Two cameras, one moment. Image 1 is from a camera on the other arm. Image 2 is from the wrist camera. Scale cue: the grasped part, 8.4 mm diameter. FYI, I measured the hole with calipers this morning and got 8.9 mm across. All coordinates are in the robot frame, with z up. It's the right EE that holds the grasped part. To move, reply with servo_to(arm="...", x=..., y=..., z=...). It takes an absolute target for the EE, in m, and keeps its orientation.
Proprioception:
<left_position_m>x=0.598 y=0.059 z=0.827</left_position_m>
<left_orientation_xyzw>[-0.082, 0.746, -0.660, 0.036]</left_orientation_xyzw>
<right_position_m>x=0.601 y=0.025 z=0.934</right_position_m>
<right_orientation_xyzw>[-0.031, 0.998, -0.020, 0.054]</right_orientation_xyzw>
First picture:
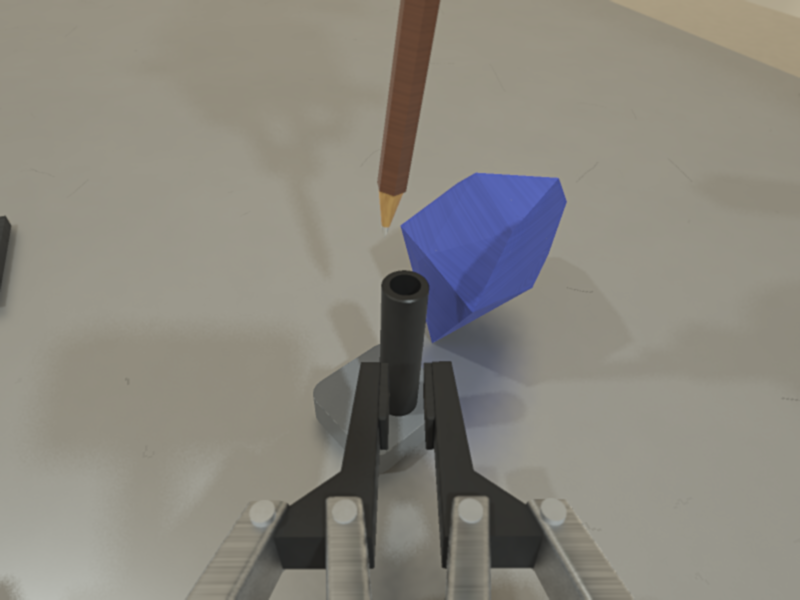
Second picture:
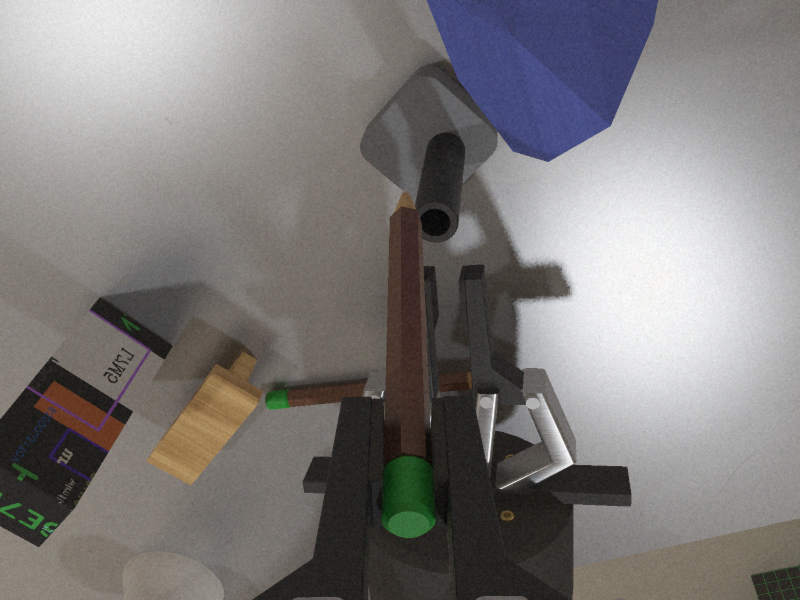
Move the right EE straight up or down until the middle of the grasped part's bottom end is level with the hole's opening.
servo_to(arm="right", x=0.601, y=0.025, z=0.928)
